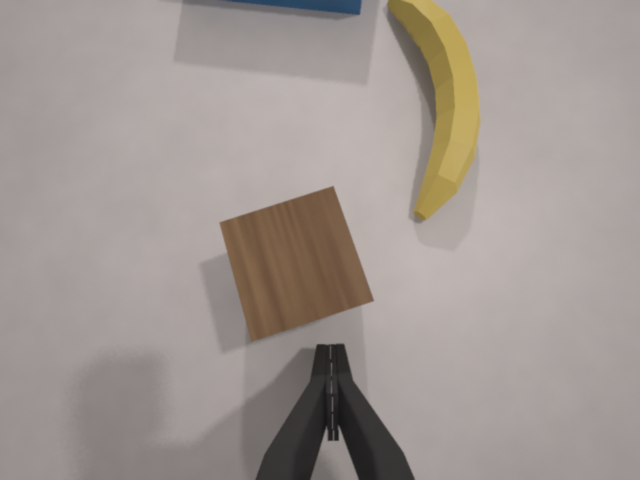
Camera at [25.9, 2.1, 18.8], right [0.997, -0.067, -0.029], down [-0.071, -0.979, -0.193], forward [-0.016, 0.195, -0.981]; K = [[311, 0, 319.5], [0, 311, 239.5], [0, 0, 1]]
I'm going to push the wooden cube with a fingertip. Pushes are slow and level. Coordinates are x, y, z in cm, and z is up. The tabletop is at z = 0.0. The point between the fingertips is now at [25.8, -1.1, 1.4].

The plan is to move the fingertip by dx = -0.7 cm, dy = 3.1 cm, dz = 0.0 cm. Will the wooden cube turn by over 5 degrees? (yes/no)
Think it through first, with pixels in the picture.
The push goes from [331, 363] to [313, 304].
In the picture, it goes mostly up.
The center of mass is at [300, 267].
The push's line passes through the center of mass.
Pushing up, through the center of mass, slides it with almost no turn.
Answer: no

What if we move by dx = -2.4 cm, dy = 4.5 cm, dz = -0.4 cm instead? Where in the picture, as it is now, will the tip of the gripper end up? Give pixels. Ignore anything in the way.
[282, 282]

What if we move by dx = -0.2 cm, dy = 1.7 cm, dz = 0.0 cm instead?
[325, 330]

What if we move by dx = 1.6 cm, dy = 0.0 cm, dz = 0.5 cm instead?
[361, 363]

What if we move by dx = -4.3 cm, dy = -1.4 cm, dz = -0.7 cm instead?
[253, 393]

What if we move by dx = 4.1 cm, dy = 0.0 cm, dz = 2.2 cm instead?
[420, 367]

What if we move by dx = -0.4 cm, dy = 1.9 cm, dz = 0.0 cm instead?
[322, 327]
